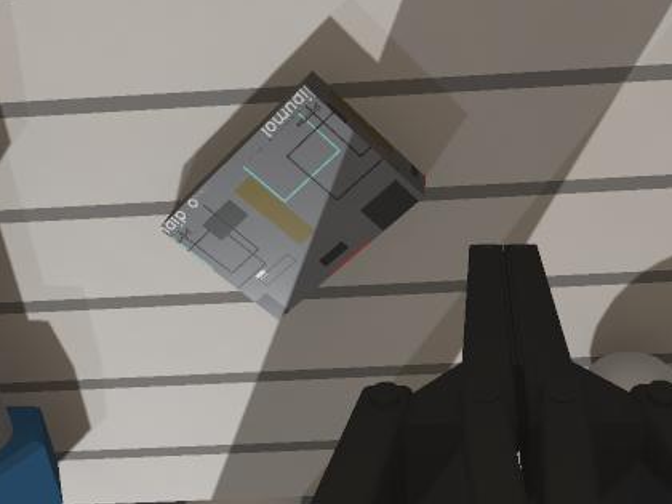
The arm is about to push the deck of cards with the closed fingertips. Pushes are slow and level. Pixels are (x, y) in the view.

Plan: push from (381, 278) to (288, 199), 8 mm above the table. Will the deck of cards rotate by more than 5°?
No
